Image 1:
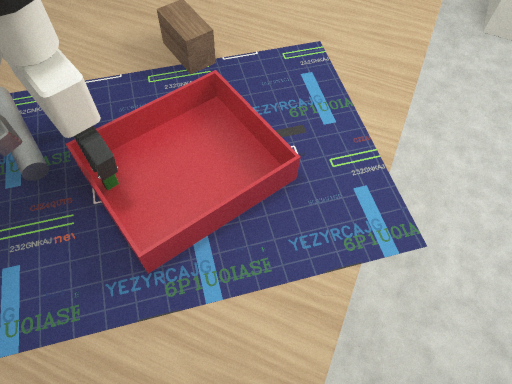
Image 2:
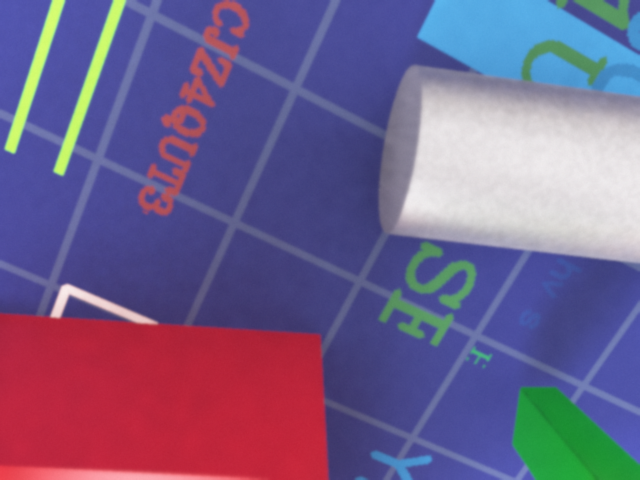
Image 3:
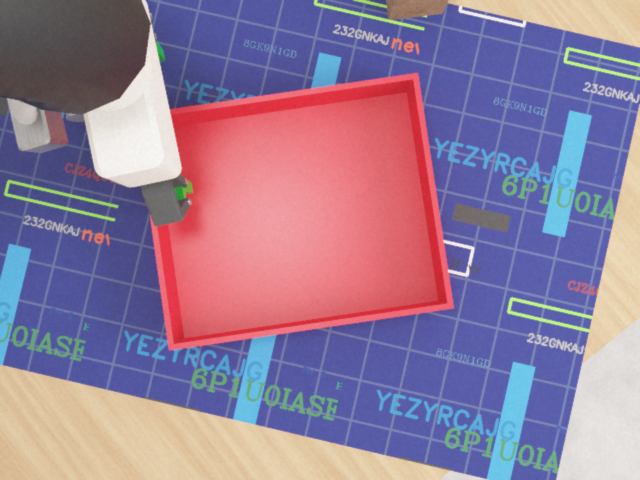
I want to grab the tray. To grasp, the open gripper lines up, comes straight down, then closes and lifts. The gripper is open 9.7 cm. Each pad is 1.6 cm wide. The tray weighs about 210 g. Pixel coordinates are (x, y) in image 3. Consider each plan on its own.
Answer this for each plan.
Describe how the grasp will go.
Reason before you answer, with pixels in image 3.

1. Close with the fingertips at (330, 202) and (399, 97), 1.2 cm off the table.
Way in: a finger hits the tray at (418, 84).
Answer: A finger hits the tray on the way in.

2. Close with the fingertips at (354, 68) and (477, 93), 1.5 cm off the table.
Way in: clear.
The fingers overlap it by 3.1 cm from their tips.
They meet a corner or a slope.
That's too steep for friction to hold.
Answer: It slips out as the fingers close.
